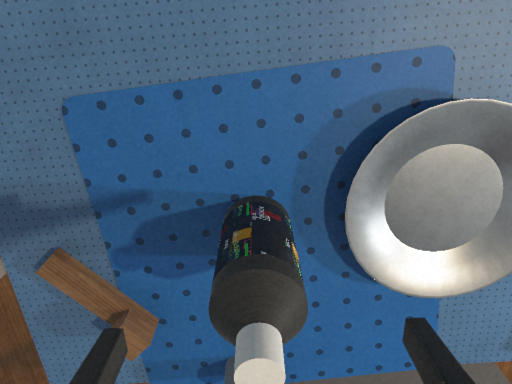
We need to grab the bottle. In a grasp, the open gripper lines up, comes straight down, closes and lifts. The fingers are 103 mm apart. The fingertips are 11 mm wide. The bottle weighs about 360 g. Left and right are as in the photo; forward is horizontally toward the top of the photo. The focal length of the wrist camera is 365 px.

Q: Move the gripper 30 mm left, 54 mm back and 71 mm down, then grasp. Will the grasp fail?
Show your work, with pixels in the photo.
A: Open fingertips: (126, 321) and (296, 315)
Their height above the table: 148 mm
Way in: clear.
The fingers overlap it by 31 mm from their tips.
They meet a corner or a slope.
That's too steep for friction to hold.
Answer: Yes.

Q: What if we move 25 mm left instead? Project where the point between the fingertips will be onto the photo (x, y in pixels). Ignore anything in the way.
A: (195, 334)

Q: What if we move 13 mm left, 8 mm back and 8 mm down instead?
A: (230, 336)

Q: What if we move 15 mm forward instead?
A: (264, 300)
